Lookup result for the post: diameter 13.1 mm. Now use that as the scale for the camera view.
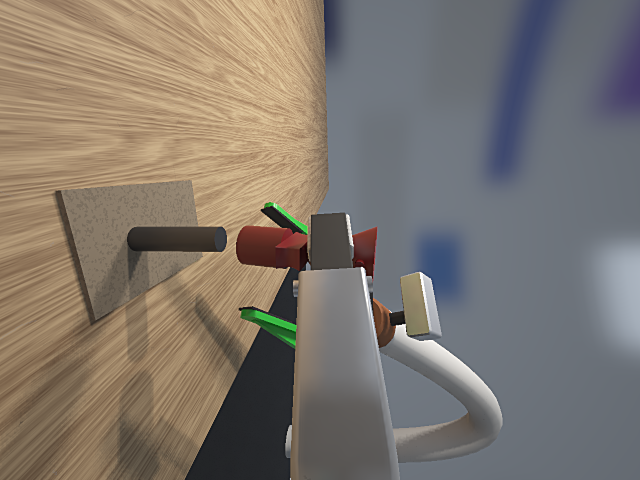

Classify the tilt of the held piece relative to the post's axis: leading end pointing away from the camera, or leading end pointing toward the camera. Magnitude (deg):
6 deg away
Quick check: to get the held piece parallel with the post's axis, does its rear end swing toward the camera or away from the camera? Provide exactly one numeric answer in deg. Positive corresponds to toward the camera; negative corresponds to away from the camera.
-6
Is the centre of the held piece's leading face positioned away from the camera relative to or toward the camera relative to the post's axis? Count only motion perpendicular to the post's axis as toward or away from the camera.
Toward
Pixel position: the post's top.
(221, 239)
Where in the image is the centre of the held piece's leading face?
(245, 244)
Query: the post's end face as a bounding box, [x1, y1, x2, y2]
[214, 226, 227, 251]
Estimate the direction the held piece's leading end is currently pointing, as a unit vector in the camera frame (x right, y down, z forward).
[-0.97, -0.08, 0.21]
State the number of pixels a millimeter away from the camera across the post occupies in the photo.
0.9
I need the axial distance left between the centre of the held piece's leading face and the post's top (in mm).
13.9
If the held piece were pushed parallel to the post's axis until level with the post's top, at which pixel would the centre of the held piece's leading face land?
(219, 244)
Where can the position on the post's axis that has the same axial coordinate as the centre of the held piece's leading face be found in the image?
(247, 239)
